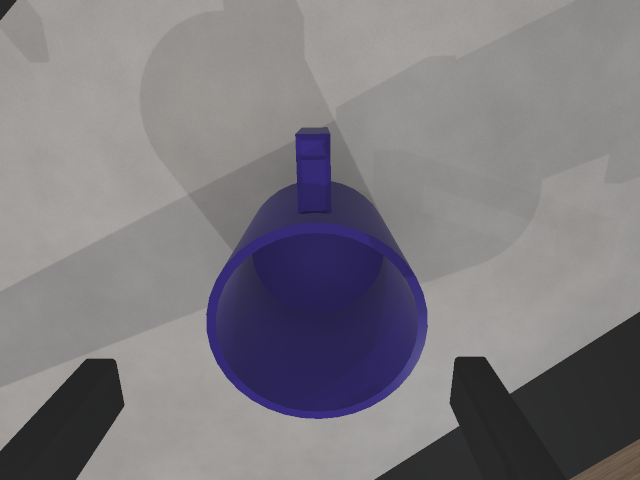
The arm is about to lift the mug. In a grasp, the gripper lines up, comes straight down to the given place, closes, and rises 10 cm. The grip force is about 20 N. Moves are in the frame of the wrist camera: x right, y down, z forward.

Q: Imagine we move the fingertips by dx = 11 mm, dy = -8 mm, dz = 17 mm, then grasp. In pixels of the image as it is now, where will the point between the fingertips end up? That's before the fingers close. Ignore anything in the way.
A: (322, 337)

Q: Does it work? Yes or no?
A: No

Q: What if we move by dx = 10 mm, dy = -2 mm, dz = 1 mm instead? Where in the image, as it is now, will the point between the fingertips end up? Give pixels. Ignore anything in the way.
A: (320, 370)

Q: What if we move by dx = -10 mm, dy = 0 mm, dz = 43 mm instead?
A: (270, 342)

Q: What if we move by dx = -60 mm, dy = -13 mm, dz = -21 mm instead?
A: (27, 355)

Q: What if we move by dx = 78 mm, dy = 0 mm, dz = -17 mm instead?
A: (595, 404)
